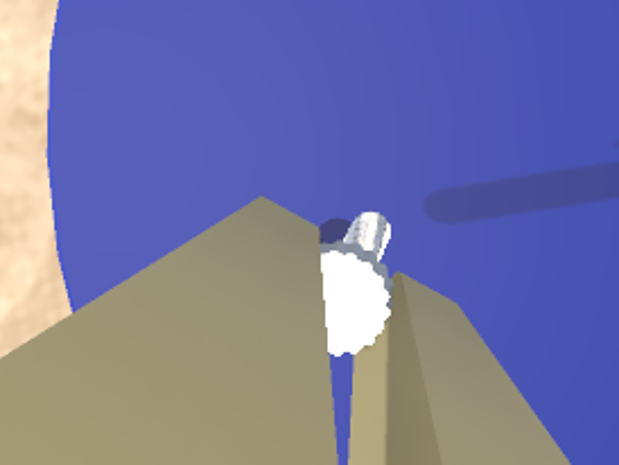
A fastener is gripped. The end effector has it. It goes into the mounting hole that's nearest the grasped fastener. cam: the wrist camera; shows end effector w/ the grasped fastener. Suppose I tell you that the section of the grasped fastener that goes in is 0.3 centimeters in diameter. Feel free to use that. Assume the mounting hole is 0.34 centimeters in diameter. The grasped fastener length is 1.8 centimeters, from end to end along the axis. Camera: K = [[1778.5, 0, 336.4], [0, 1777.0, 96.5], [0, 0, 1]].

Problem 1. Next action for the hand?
Swing the fastener's tail end 8.5 degrees to the right and 5.1 degrees away from the viewer, pivoting on its leading end. Shift the fastener 2.6 mm to the left and 1.9 mm away from the viewer. Then guide it straight in.

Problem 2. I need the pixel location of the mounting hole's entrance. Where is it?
(337, 238)

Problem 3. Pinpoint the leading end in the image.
(371, 229)

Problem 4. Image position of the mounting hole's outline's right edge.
(359, 238)

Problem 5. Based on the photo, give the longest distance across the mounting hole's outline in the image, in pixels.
44

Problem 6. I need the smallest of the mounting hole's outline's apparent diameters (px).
41

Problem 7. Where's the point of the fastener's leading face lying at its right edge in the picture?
(390, 229)

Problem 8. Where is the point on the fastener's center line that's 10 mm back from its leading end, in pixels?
(352, 268)

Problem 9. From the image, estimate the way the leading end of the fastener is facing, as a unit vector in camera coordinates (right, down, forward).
[0.15, -0.20, 0.97]

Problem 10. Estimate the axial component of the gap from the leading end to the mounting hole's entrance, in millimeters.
3.3

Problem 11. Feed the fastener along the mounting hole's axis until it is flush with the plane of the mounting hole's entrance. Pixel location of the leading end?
(370, 214)

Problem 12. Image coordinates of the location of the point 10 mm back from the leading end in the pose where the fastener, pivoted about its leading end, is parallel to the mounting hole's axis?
(373, 280)
